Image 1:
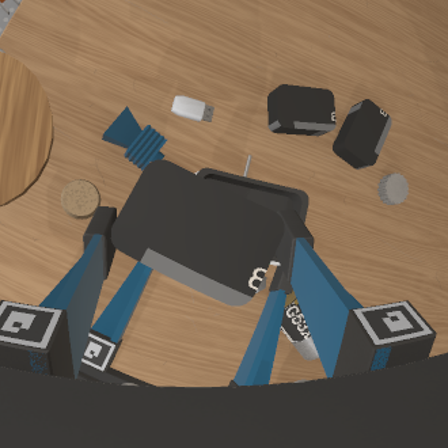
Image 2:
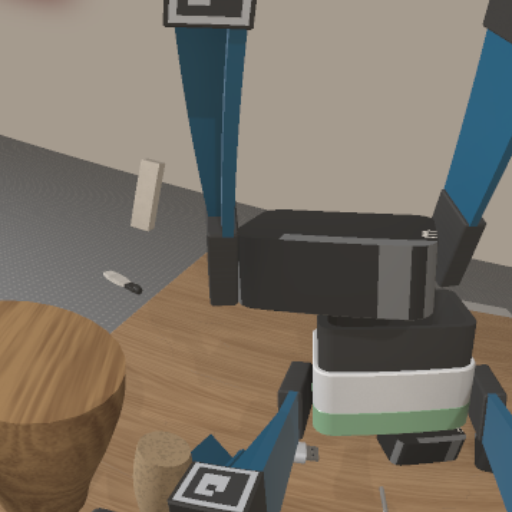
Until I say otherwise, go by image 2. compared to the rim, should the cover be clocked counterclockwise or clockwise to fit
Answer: counterclockwise
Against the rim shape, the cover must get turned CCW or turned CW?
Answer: CCW
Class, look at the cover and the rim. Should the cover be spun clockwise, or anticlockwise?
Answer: anticlockwise
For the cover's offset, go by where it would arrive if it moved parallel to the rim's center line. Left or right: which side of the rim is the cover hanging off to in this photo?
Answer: left
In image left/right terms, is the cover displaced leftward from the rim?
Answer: Yes
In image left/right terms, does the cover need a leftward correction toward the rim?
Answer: No
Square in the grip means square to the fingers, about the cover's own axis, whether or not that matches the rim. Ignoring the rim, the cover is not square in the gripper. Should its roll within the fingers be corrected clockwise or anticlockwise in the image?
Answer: Anticlockwise
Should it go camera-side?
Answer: No.
